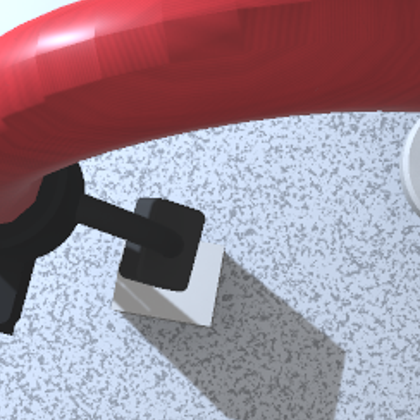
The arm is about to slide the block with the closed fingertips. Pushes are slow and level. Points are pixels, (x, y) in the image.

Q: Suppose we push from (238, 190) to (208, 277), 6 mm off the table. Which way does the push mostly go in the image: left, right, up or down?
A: down

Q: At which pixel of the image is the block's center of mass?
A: (170, 280)

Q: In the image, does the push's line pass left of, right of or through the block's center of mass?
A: Right of it

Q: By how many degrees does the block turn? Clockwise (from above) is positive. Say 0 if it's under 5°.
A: 30
